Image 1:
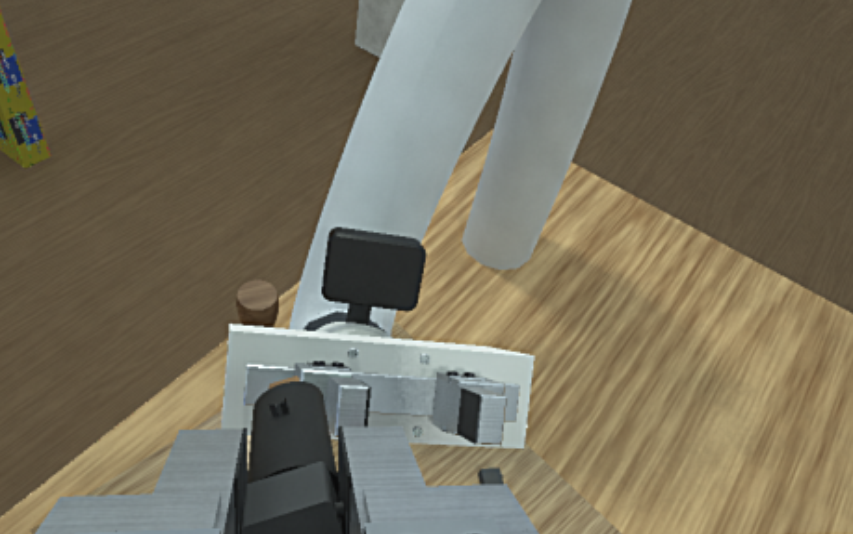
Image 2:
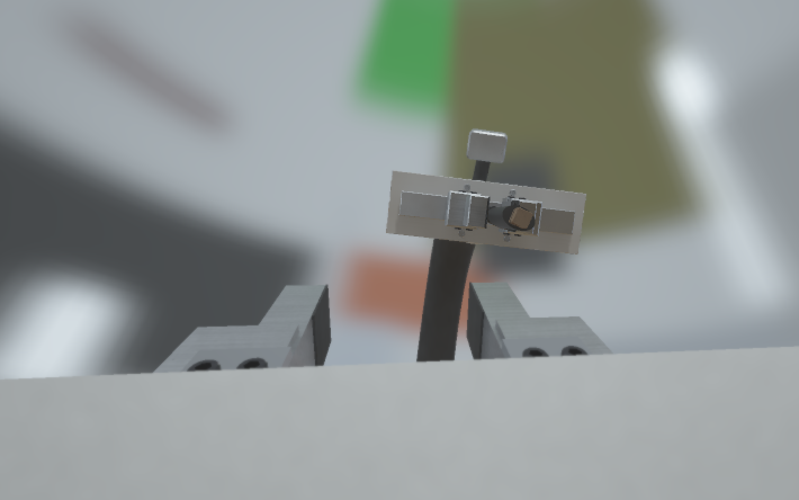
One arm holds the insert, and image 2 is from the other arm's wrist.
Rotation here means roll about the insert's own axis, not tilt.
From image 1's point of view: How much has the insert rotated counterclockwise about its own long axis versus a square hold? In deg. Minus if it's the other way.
17
